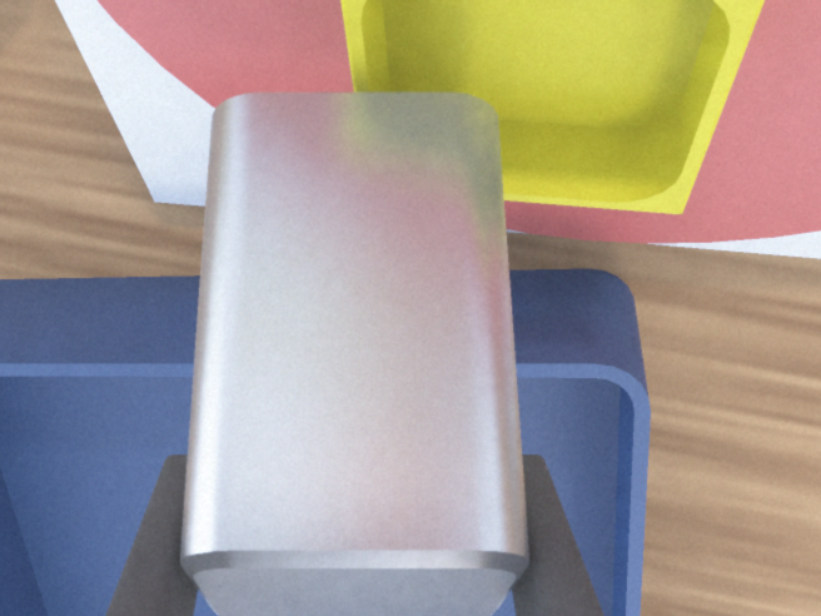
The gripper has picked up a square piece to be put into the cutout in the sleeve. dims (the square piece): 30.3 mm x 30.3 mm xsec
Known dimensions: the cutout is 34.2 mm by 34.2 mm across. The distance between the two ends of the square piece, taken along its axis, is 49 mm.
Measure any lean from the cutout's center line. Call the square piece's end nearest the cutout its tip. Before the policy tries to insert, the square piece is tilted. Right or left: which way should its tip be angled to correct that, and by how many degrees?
Right, 9 degrees

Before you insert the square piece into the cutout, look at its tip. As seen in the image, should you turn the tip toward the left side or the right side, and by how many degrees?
The right side, 9 degrees

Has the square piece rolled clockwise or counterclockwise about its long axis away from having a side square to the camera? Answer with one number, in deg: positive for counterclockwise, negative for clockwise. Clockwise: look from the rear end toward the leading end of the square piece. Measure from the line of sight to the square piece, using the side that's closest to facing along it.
0

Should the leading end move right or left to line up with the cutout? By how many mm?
18 mm right

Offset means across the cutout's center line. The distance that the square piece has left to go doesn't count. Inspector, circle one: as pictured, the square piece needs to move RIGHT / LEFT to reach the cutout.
Right

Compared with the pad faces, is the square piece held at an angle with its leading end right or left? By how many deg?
0°

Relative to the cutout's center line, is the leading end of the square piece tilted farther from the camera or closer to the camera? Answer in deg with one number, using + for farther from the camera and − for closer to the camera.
1

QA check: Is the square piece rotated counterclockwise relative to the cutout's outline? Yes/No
No

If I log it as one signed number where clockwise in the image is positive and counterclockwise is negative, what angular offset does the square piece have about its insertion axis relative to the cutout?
5°

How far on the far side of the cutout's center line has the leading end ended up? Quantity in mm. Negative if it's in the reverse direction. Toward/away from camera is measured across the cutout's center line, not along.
13

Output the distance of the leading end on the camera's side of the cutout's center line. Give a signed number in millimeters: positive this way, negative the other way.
-13

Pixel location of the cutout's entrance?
(532, 103)

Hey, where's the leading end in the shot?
(354, 171)

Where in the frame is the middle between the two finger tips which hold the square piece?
(354, 488)

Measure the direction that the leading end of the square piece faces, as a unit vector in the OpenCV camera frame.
[0.00, -0.92, 0.40]

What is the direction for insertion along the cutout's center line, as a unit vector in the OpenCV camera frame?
[0.15, -0.91, 0.38]

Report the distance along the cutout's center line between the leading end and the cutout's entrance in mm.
2 mm

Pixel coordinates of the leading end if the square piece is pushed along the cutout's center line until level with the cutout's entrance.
(358, 153)
